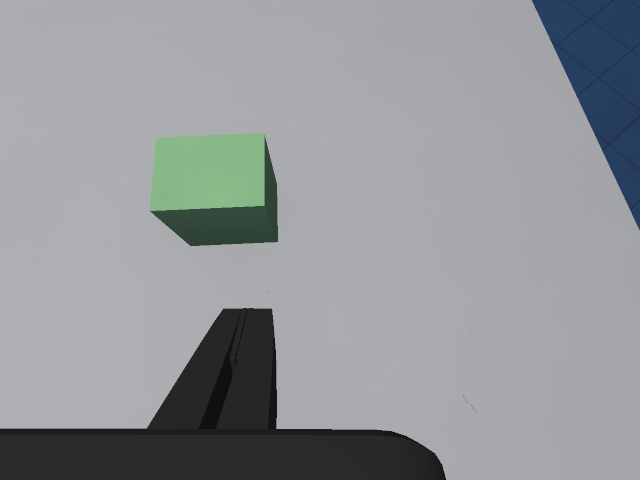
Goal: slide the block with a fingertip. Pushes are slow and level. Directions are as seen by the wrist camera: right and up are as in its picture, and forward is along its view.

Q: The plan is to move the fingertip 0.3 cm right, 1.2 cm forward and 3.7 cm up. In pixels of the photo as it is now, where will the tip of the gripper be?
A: [263, 211]

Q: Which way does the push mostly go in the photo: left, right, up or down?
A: up

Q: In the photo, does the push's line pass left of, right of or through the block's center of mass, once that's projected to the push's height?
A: Right of it

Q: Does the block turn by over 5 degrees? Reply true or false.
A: true
